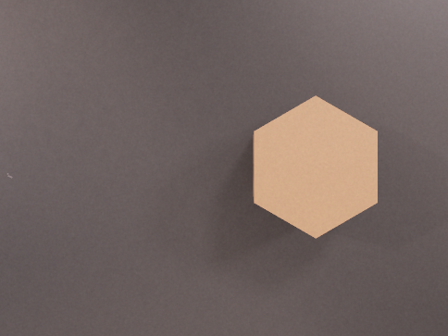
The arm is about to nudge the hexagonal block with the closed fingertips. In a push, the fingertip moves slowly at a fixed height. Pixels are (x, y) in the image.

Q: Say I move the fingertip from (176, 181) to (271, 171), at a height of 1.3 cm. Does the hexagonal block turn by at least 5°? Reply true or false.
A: false
